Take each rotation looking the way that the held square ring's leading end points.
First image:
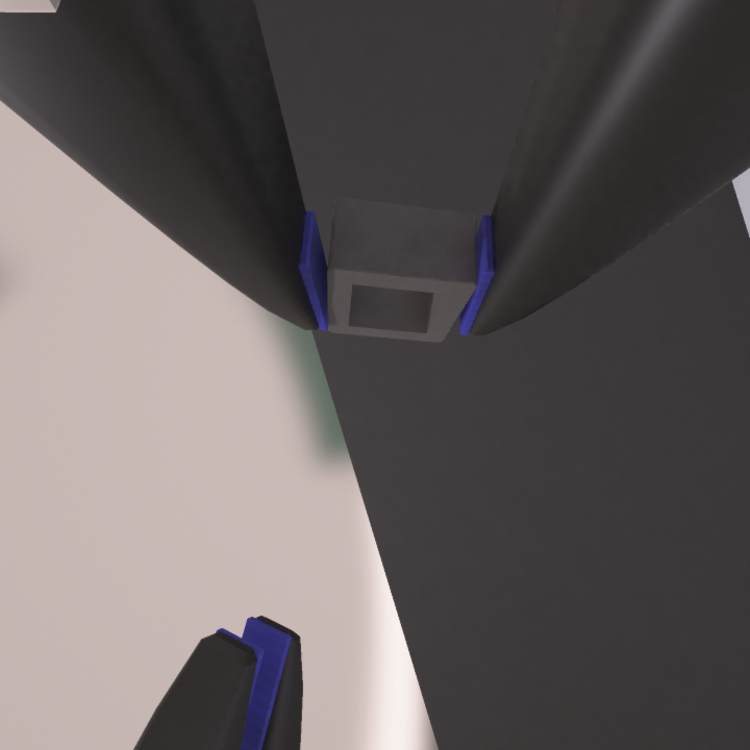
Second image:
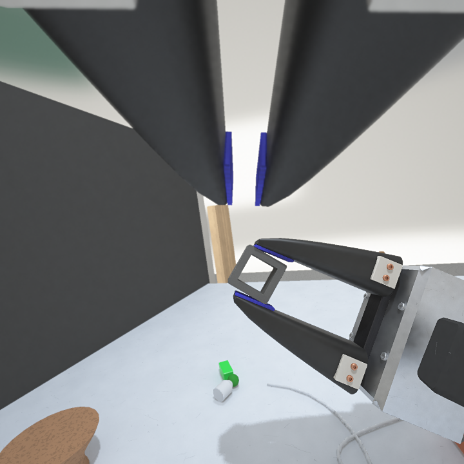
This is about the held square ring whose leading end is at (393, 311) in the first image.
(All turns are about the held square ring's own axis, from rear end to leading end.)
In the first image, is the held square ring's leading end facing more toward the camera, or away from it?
Toward

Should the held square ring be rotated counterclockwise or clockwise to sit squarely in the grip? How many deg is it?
7.5° clockwise

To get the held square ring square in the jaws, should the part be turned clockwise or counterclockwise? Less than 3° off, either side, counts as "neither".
Clockwise
